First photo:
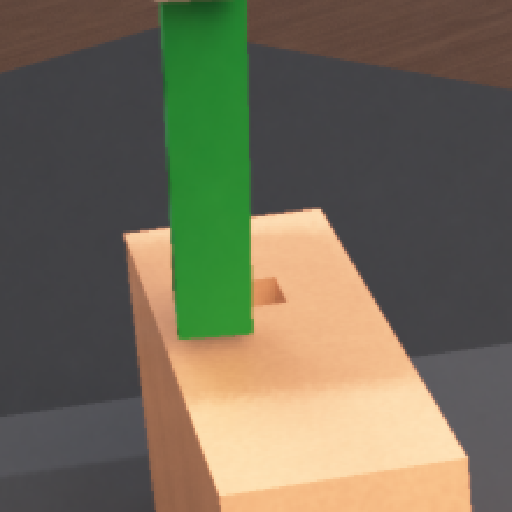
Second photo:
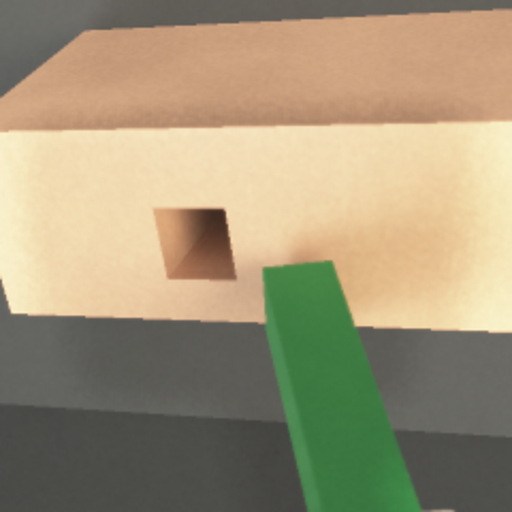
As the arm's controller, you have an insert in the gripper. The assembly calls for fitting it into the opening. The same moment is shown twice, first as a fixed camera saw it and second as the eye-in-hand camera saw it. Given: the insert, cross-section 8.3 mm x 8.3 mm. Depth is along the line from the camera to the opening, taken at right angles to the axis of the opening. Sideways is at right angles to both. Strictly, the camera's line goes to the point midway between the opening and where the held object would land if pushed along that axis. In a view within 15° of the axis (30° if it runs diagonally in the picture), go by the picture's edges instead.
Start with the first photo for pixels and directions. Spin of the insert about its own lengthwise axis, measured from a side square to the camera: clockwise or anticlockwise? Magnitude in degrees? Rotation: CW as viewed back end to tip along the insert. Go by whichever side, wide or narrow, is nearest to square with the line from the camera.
anticlockwise, 3 deg
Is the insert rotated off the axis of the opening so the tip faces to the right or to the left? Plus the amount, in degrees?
left, 3 deg
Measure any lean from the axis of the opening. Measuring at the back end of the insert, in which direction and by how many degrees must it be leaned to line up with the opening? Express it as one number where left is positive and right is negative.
+3°
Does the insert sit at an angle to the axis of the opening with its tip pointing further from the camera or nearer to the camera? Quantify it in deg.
further, 25 deg
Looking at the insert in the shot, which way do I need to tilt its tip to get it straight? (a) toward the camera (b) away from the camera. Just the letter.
a
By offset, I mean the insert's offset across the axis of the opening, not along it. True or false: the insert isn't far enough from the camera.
True
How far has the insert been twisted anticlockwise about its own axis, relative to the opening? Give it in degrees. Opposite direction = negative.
-5
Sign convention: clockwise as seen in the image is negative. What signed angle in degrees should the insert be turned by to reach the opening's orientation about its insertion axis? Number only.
5
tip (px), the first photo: (212, 314)
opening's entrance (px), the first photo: (240, 294)
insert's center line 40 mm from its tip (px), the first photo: (203, 36)
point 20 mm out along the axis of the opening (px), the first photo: (224, 132)
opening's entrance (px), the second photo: (195, 244)
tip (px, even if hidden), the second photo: (298, 294)
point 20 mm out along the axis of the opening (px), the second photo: (131, 326)
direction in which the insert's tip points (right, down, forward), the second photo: [-0.10, -0.62, 0.78]
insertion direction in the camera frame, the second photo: [0.32, -0.64, 0.70]
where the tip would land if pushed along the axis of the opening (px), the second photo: (305, 283)
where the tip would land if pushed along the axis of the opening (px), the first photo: (215, 338)
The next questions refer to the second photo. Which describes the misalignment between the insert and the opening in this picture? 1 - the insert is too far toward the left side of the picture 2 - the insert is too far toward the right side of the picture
2
